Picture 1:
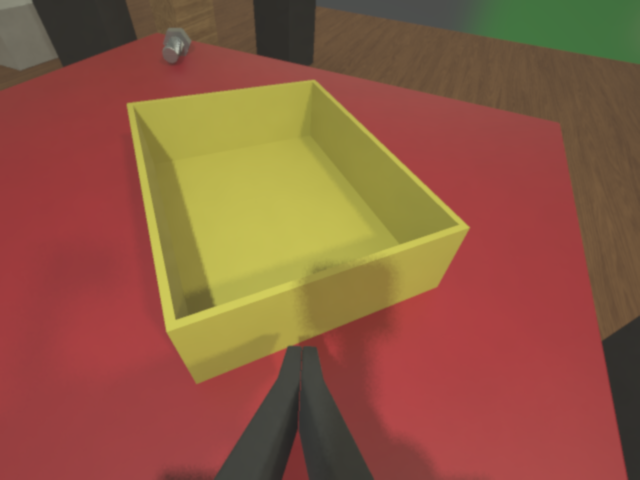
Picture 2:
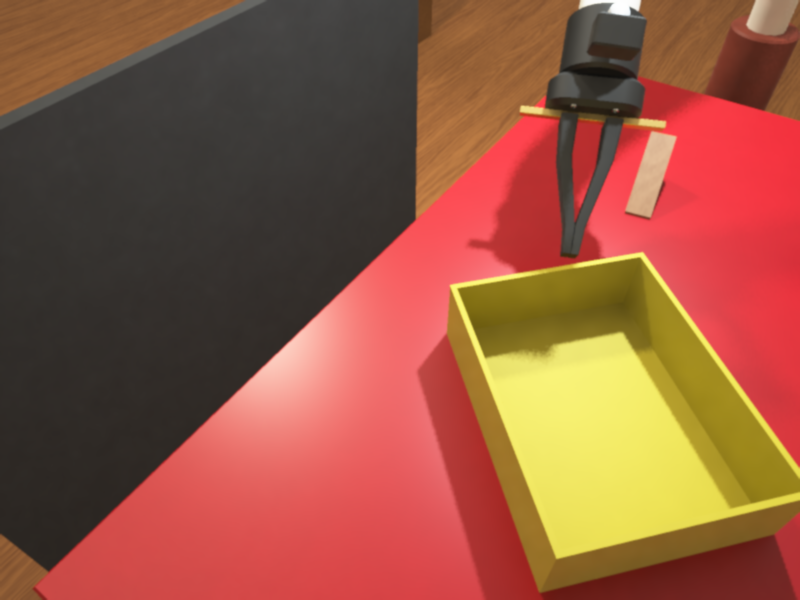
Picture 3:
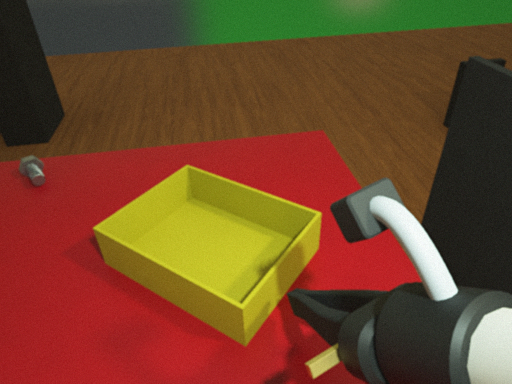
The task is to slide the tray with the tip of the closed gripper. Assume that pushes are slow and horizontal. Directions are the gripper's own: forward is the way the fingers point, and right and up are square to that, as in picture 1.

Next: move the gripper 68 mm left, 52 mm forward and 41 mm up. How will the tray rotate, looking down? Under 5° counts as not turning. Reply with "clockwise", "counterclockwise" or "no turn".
clockwise
